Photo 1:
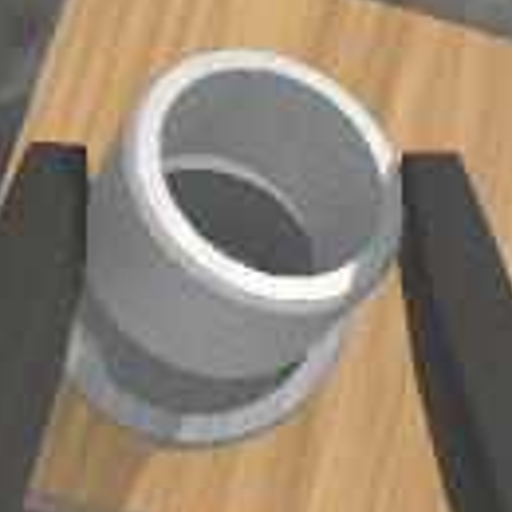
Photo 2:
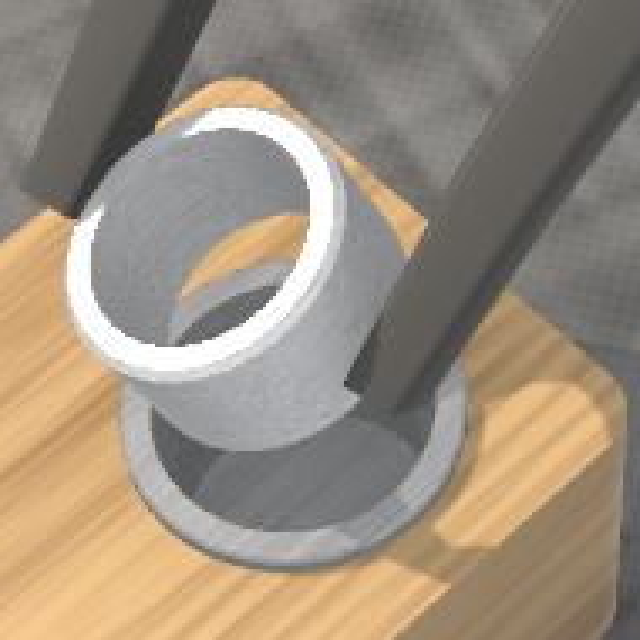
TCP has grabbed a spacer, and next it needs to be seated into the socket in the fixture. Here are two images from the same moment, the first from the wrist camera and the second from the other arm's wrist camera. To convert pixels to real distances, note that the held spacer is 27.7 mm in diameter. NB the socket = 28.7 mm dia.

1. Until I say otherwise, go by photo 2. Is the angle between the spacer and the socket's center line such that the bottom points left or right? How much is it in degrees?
19 degrees right
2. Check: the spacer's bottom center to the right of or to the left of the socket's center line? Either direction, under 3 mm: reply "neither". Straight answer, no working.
neither
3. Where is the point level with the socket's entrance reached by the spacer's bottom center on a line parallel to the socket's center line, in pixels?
(290, 403)
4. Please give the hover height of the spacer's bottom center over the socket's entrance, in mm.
17
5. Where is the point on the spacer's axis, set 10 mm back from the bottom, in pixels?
(226, 265)
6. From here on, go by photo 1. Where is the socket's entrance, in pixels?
(198, 288)
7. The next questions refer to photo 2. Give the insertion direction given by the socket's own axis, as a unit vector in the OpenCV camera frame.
[0.07, 0.49, 0.87]
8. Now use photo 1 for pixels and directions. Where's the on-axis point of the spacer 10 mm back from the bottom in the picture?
(251, 199)
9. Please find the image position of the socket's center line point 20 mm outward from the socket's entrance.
(216, 238)
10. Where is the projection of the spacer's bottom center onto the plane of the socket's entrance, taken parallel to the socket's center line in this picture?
(200, 288)
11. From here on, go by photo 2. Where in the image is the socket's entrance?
(292, 403)
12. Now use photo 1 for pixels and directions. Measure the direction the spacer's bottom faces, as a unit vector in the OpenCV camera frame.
[-0.38, 0.46, 0.80]
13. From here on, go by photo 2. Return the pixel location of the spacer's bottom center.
(273, 315)
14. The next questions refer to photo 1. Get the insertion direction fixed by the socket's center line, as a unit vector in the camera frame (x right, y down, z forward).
[-0.15, 0.28, 0.95]
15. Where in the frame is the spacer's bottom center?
(214, 248)
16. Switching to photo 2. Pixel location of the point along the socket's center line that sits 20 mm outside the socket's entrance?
(271, 296)
